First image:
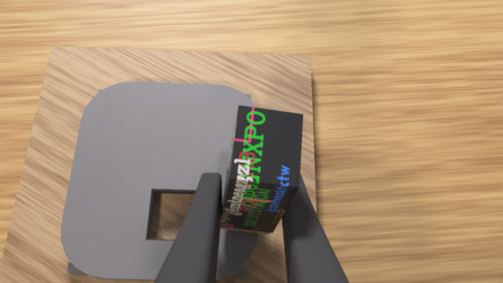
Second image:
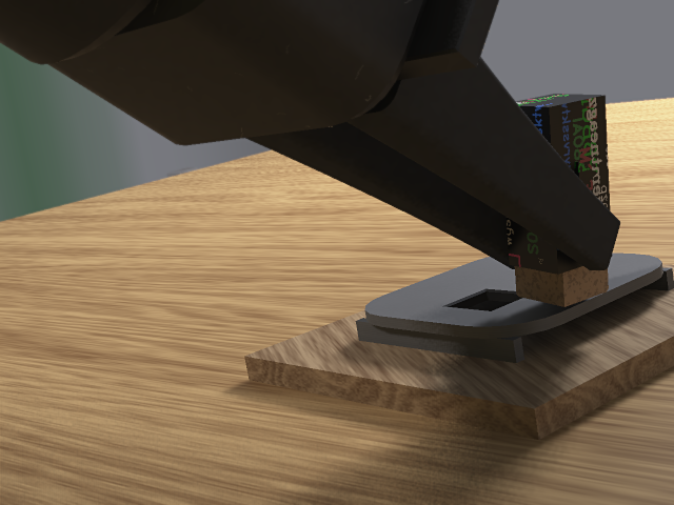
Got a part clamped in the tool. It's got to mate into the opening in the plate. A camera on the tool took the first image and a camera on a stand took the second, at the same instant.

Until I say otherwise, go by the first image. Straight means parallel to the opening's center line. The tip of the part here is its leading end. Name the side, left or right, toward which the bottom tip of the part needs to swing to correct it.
right

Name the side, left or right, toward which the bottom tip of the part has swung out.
left

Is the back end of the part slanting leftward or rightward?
It slants rightward.

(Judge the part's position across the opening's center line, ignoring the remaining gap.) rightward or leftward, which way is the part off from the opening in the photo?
rightward

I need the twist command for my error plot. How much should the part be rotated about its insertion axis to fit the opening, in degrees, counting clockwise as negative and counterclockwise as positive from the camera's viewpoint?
4°

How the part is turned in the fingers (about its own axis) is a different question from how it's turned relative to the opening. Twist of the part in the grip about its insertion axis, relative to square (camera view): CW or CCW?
CW

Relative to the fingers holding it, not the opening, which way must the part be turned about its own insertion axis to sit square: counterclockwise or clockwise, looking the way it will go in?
Counterclockwise
